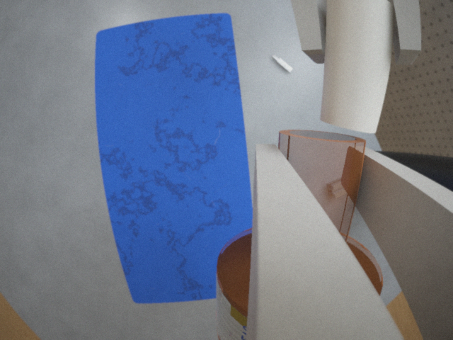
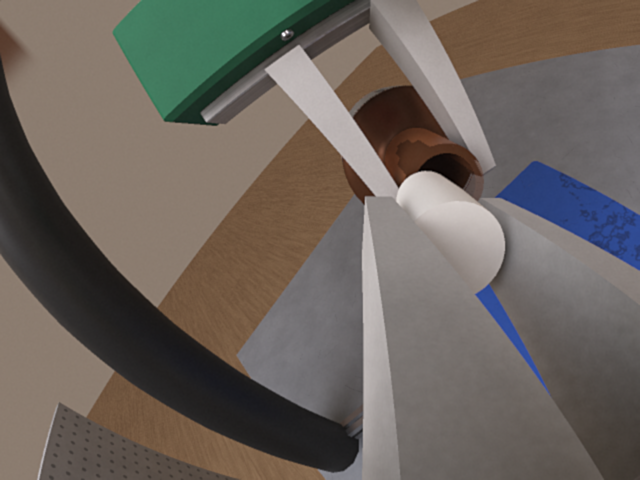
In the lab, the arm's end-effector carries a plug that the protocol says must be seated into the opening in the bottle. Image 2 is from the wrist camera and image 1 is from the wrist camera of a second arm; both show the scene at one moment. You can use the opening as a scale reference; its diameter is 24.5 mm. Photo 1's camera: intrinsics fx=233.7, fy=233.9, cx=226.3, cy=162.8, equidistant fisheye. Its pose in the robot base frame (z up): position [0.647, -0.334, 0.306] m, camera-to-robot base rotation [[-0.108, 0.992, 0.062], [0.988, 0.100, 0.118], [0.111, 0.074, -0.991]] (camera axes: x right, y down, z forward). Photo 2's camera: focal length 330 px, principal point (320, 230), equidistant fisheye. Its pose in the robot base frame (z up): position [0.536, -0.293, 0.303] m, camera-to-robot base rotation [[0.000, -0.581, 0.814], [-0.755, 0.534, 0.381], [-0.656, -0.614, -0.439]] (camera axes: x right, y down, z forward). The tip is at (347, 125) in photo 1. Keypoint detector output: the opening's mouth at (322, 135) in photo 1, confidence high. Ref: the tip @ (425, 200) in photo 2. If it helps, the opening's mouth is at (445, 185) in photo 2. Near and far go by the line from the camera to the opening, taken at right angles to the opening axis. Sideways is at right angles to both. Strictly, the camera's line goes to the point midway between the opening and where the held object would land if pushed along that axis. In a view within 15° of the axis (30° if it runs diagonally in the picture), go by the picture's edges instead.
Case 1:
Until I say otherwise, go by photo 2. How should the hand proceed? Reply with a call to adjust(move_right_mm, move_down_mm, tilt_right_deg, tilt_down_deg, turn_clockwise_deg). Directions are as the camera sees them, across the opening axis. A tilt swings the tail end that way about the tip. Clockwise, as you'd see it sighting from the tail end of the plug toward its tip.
adjust(8.3, -4.5, 7, 3, 0)
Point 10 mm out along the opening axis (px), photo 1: (324, 106)
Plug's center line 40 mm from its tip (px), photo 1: (360, 17)
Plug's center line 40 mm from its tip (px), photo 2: (449, 246)
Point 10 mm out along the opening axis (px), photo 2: (454, 194)
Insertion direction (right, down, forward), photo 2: [0.04, -0.41, 0.91]
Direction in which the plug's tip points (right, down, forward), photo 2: [0.15, -0.36, 0.92]
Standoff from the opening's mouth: 4.2 mm
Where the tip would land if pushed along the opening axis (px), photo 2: (422, 196)
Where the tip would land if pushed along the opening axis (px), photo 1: (346, 137)
